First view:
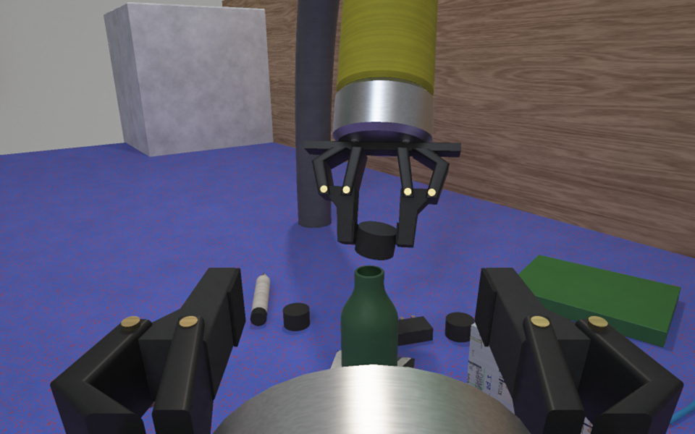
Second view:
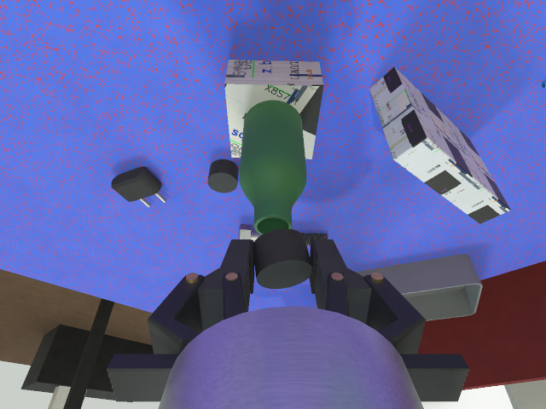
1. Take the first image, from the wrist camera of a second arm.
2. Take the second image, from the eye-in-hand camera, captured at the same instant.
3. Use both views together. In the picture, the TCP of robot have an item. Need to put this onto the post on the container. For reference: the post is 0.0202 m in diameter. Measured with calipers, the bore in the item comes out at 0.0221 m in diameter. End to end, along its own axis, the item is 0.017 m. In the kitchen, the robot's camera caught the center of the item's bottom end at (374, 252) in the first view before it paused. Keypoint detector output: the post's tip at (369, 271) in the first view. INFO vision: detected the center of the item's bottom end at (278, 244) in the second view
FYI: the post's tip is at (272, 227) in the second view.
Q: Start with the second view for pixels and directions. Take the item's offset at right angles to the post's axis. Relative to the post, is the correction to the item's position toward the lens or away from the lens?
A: Away from the lens

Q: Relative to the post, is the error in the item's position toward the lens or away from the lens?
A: Toward the lens

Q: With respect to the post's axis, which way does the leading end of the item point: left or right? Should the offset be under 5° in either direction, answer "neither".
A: left

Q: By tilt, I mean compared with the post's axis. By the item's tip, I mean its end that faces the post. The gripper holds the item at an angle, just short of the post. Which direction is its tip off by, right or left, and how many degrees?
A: Left, 9 degrees

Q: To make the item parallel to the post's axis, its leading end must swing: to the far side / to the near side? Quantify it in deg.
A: near side, 1°

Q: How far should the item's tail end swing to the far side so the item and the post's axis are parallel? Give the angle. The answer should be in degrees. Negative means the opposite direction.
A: 1

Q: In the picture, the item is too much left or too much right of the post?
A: Too much right

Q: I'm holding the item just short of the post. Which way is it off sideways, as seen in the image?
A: Right.
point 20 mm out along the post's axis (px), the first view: (369, 243)
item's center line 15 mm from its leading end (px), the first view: (377, 231)
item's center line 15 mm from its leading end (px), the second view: (284, 271)
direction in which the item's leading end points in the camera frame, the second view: [-0.16, -0.75, 0.64]
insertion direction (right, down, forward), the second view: [0.00, -0.78, 0.63]
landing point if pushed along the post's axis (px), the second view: (278, 223)
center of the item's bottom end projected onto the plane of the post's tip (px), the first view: (374, 269)
